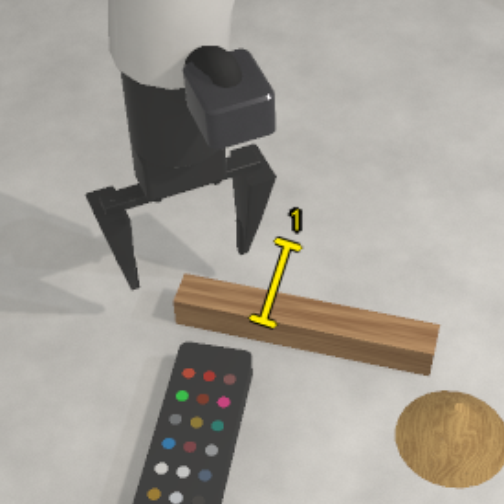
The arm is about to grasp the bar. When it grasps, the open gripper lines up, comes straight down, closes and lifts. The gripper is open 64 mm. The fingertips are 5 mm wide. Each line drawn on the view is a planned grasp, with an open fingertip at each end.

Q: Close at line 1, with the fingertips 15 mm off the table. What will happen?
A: A finger hits the bar on the way in.
